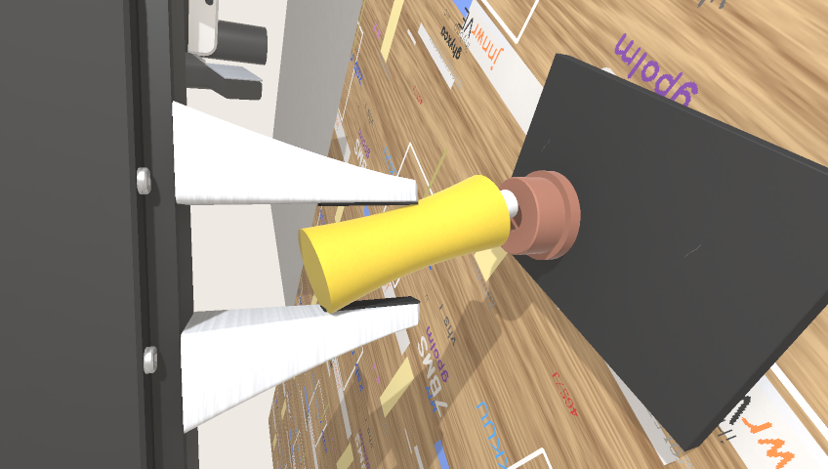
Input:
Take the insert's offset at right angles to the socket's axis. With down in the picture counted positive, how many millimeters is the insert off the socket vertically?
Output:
-3.7 mm
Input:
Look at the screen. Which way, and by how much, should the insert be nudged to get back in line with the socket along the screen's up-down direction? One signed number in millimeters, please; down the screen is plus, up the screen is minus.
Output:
+3.7 mm
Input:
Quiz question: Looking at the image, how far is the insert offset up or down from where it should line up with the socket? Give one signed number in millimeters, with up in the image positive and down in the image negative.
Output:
+3.7 mm
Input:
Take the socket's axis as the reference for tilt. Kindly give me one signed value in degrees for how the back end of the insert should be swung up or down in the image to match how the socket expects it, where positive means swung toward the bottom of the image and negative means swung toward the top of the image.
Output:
-15.5°
